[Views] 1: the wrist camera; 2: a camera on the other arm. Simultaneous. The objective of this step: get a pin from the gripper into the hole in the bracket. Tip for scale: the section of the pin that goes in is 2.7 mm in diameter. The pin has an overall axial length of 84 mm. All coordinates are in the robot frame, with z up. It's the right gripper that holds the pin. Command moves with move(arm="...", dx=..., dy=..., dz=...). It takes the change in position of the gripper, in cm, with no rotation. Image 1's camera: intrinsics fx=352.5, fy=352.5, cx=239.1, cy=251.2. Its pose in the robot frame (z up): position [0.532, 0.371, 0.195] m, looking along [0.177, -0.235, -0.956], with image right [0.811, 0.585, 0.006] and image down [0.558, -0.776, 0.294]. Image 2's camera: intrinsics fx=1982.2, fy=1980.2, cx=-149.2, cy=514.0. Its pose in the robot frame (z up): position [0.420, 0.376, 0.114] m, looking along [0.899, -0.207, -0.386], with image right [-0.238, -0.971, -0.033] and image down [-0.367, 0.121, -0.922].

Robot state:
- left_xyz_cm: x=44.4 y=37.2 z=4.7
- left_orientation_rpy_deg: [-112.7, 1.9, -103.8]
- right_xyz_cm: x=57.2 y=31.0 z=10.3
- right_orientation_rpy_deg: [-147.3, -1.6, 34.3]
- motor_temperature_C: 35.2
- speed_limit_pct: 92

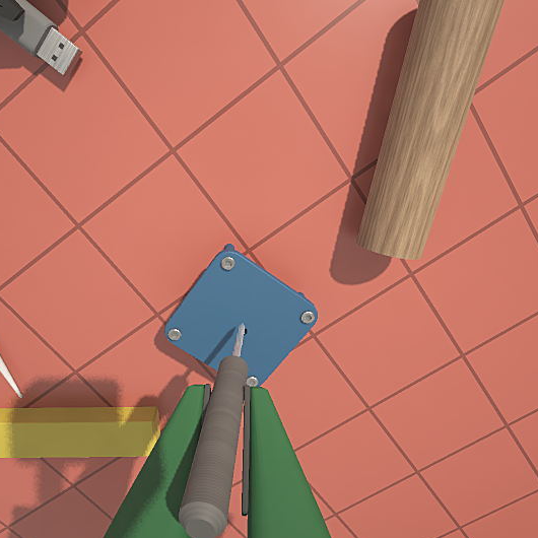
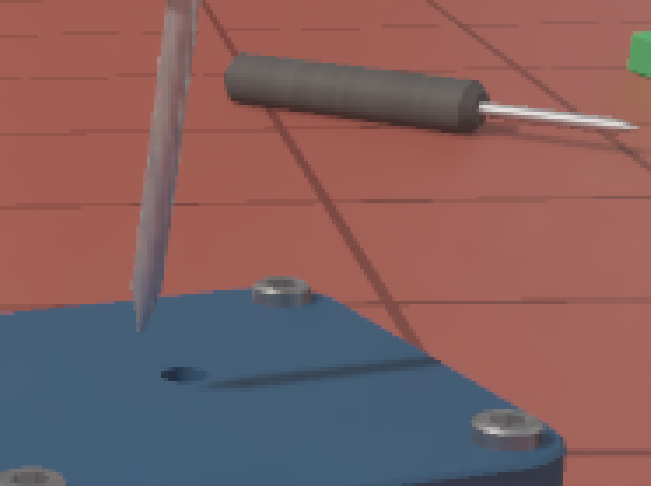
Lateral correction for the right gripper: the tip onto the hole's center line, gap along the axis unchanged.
move(arm="right", dx=0.4, dy=-0.6, dz=0.0)

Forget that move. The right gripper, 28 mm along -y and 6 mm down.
move(arm="right", dx=0.0, dy=-2.8, dz=-0.6)

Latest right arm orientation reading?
[-147.3, -1.6, 34.3]
